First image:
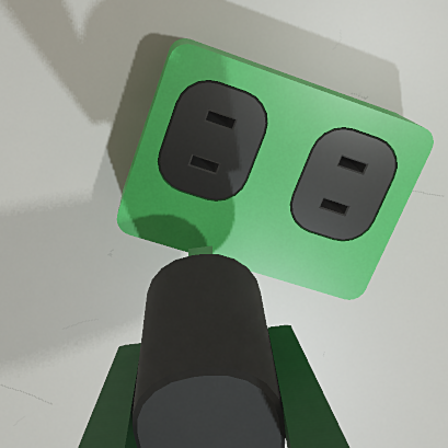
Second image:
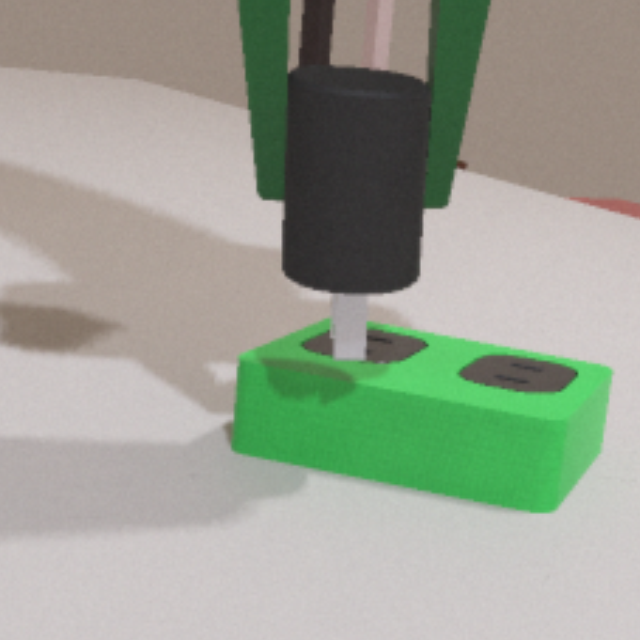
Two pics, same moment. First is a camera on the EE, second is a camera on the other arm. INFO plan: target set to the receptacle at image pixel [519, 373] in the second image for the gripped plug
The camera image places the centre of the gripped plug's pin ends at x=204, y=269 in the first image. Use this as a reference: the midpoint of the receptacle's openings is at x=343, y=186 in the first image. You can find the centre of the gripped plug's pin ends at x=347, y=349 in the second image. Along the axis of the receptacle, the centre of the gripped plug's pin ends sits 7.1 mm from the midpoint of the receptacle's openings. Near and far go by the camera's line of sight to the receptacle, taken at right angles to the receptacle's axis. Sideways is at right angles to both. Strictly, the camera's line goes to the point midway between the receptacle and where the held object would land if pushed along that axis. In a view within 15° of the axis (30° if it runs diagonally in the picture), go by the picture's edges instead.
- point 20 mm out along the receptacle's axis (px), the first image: x=366, y=211
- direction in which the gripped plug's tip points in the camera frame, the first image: [-0.02, -0.40, 0.91]
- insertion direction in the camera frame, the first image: [-0.06, -0.30, 0.95]
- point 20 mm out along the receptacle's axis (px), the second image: x=530, y=290
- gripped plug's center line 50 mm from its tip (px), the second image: x=358, y=115
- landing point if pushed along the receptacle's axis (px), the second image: x=344, y=381
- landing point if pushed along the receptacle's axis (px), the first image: x=202, y=258
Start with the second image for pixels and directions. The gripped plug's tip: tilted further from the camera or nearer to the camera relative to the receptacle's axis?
further
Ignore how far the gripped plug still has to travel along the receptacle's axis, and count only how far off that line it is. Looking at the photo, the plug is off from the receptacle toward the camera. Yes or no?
Yes
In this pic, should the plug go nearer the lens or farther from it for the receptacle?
Farther
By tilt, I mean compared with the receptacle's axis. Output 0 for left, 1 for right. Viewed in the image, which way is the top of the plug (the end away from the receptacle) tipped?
0
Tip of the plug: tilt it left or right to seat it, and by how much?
Left by 2°
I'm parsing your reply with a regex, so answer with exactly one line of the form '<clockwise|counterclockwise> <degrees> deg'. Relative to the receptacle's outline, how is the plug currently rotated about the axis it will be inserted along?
counterclockwise 28 deg
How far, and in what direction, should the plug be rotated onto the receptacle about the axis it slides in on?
28 degrees clockwise
